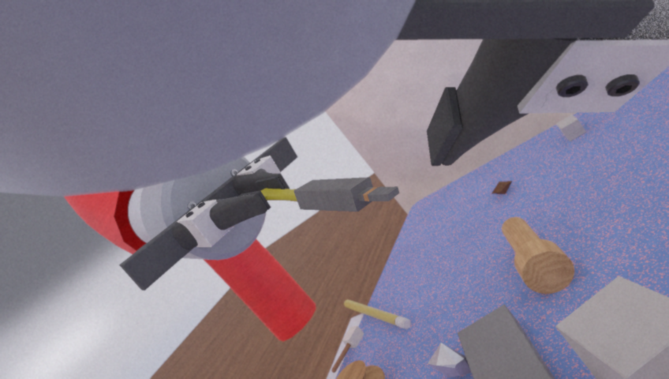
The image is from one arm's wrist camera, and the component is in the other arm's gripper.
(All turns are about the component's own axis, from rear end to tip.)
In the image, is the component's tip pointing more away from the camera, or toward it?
Toward
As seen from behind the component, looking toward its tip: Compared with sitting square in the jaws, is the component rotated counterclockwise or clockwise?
Counterclockwise
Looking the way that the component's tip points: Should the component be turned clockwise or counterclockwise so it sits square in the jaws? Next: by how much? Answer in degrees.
Clockwise, 11°
